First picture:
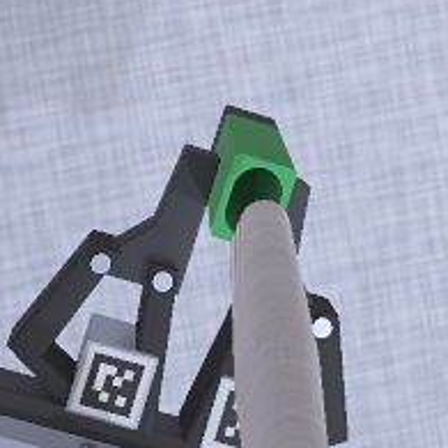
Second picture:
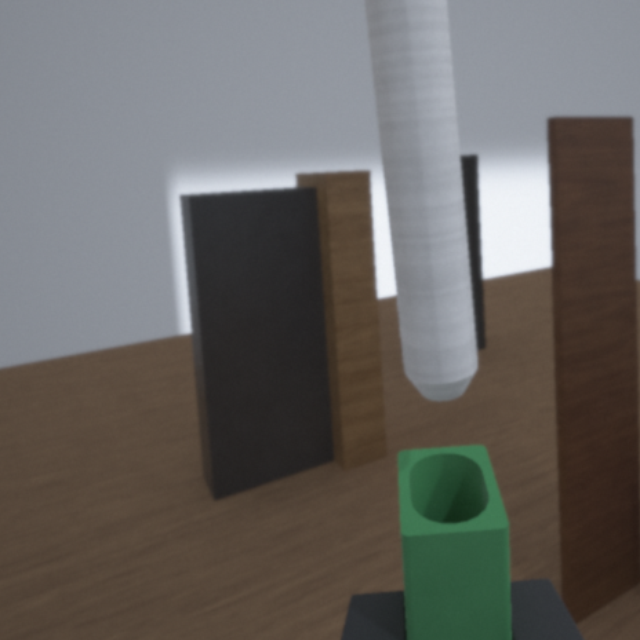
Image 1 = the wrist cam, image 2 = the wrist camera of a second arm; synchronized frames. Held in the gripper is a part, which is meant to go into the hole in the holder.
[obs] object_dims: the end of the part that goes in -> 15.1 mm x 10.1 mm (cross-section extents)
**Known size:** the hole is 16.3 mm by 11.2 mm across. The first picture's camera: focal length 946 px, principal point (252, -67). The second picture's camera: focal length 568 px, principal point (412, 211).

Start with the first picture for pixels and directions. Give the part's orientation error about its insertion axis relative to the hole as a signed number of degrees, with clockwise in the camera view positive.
1.9°
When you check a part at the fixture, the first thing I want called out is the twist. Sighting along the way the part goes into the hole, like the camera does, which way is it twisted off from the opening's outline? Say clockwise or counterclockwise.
clockwise
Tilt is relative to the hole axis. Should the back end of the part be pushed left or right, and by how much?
Right, 2.4°
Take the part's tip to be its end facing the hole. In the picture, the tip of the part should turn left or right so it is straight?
left
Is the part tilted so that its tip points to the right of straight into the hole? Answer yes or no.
yes
